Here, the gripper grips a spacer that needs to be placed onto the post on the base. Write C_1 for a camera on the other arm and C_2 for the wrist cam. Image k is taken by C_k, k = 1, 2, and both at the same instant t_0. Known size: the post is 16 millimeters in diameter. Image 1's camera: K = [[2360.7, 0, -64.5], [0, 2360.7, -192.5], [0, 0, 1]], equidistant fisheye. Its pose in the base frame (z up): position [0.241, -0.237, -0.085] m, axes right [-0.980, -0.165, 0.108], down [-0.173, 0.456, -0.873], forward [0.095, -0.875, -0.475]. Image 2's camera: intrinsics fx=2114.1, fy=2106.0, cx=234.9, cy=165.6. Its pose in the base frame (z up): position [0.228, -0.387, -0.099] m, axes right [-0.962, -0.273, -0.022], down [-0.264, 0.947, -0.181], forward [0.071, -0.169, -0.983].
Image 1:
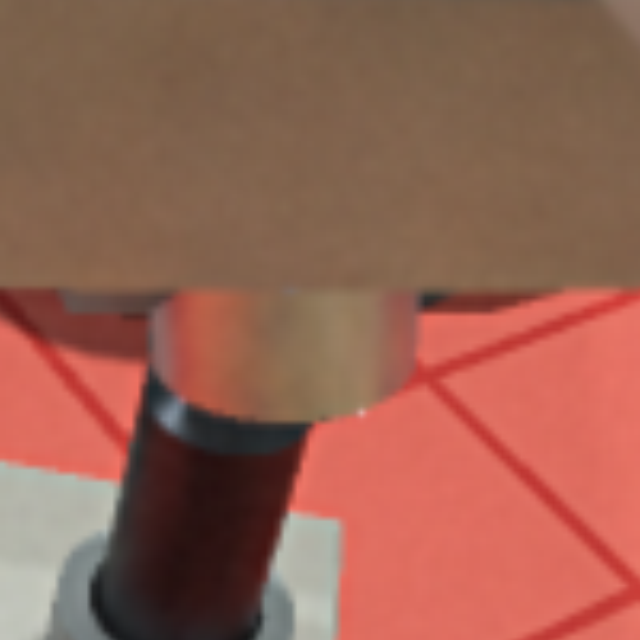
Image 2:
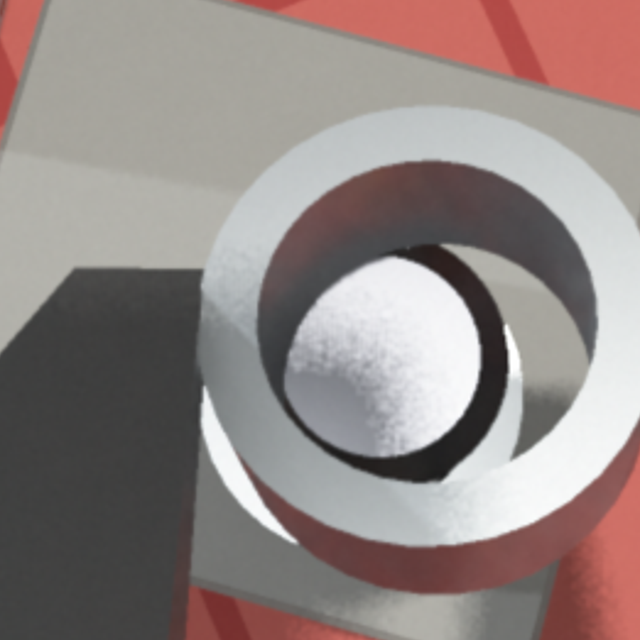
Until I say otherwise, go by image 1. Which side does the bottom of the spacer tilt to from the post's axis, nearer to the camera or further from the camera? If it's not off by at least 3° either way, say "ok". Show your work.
If it were straight, the spacer would be seen about 50° from end-on
It's seen about 59° from end-on
Its rear end leans 59 - 50 = 9° further from the camera, so its bottom points nearer to the camera
So: nearer
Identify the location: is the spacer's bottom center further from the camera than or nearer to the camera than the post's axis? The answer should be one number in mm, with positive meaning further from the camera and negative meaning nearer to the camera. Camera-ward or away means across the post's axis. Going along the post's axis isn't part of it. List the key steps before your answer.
Bottom at (282, 354), post at (234, 378)
Gap along the axis ≈ 5.0 mm
Pushed straight on, it lands at (271, 395)
Its miss has a component of 7.3 px nearer to the camera
Scale that way ≈ 7.23 px/mm
Offset = 7.3 / 7.23 = 1.0 mm
So: -1.0
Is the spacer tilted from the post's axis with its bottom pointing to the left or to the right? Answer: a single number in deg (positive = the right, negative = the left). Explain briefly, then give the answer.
Bottom at (282, 354)
10 mm back along its center line: (287, 255)
If it were straight, that would be at (305, 268)
The difference has a component of 20.6 px to the left
At about 11.52 px/mm, that's 20.6 / 11.52 = 1.8 mm
Its rear end leans asin(1.8 / 10) = 10° that way, so its bottom points to the right
So: 10
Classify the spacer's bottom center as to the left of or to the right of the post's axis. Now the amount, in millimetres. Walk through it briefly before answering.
Bottom at (282, 354), post at (234, 378)
Gap along the axis ≈ 5.0 mm
Pushed straight on, it lands at (271, 395)
Its miss has a component of 40.7 px to the right
Scale that way ≈ 11.06 px/mm
Offset = 40.7 / 11.06 = 3.7 mm
So: right, 3.7 mm
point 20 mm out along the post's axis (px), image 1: (276, 206)
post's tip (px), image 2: (378, 355)
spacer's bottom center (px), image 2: (436, 387)
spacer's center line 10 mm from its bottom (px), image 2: (428, 334)
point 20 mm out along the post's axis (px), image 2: (396, 318)
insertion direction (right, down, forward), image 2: [0.02, 0.18, 0.98]
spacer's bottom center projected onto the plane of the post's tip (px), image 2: (430, 394)
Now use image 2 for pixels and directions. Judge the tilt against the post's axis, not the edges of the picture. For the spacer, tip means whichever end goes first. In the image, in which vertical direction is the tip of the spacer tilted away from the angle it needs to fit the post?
Down
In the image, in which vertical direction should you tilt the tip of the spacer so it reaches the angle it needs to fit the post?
Up
